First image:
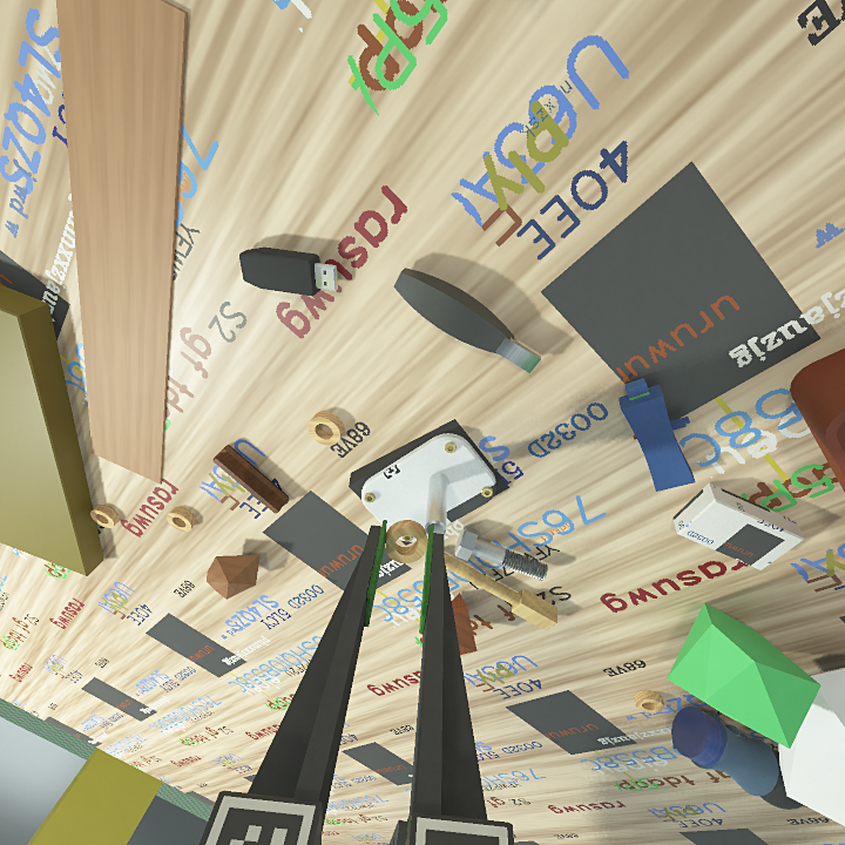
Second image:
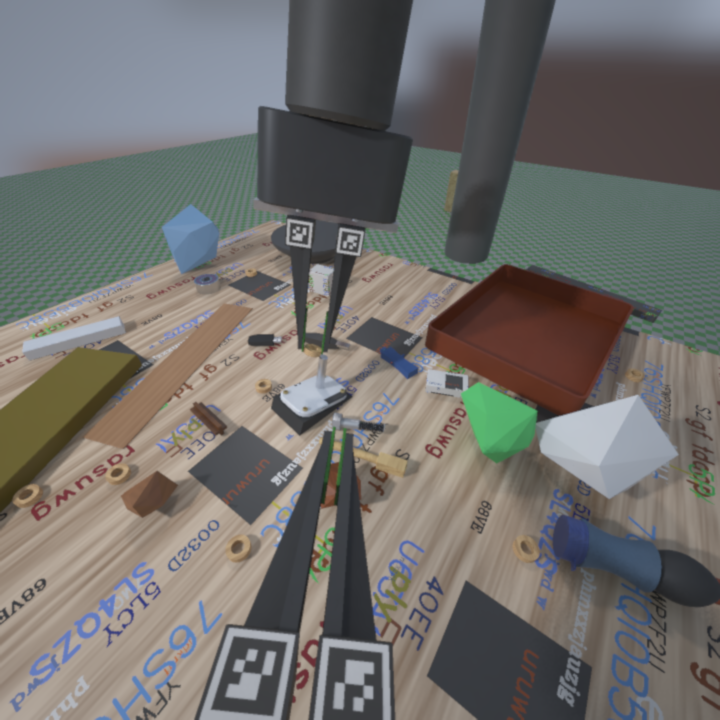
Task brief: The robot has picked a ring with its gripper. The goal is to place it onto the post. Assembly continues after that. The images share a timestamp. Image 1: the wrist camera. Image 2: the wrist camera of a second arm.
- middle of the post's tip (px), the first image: (435, 530)
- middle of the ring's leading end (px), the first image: (406, 537)
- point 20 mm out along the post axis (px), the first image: (432, 573)
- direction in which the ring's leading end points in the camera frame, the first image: [-0.12, -0.36, 0.92]
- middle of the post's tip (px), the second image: (323, 356)
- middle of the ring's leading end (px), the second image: (311, 353)
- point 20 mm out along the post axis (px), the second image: (326, 334)
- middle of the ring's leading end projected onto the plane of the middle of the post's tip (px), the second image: (311, 356)
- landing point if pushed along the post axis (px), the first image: (406, 531)
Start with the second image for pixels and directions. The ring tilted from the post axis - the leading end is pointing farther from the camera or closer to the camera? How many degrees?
7° closer
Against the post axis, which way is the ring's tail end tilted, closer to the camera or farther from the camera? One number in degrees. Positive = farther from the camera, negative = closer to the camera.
+7
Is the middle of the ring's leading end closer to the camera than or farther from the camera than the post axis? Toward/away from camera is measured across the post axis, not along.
closer
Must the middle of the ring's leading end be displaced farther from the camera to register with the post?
yes
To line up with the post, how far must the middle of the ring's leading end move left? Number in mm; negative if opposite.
-9.5
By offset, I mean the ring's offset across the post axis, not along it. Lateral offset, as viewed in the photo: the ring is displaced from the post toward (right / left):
Left
